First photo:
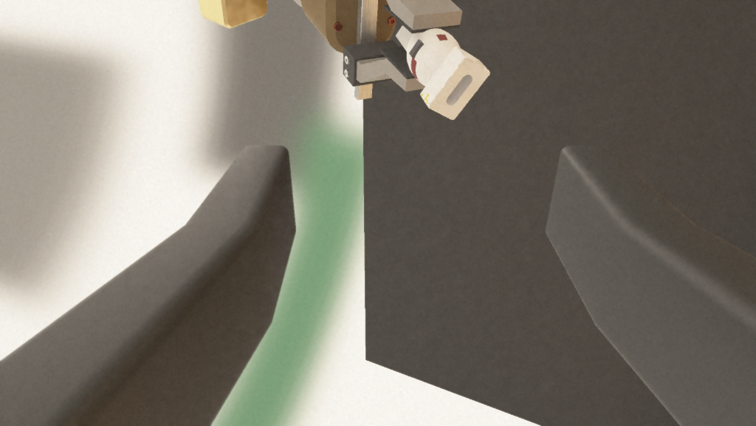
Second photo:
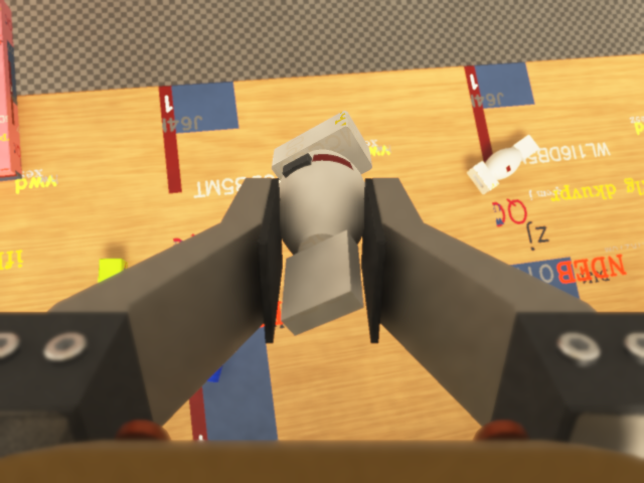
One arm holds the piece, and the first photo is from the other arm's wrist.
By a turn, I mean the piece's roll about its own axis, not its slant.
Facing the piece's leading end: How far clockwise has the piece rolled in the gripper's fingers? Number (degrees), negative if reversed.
31
